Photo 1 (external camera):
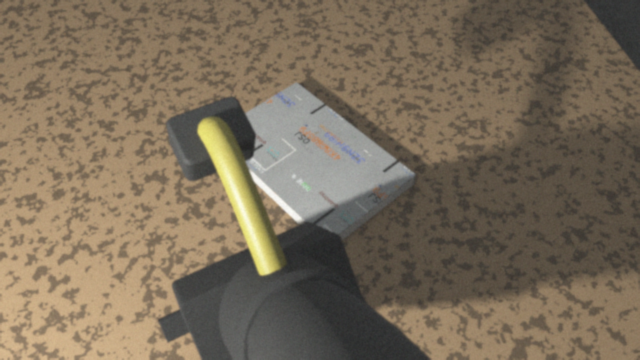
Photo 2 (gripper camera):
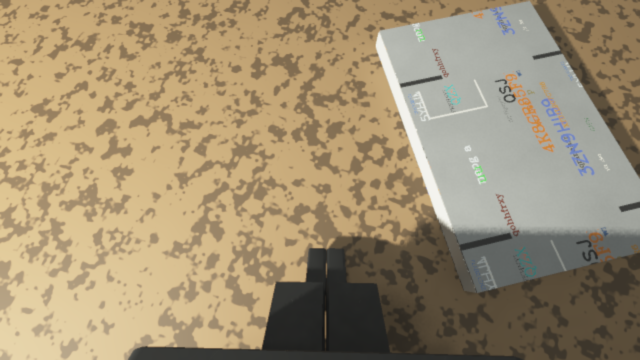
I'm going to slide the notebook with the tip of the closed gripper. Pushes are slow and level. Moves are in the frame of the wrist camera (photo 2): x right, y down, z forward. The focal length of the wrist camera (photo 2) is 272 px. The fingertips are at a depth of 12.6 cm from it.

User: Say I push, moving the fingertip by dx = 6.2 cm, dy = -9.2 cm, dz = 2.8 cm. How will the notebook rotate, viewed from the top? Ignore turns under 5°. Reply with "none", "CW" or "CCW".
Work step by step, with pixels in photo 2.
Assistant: The push goes from (326, 255) to (435, 79).
In photo 2, it goes mostly up.
The center of mass is at (500, 127).
The push's line passes left of the center of mass.
Pushing up, left of the center of mass, turns it clockwise.
Answer: CW
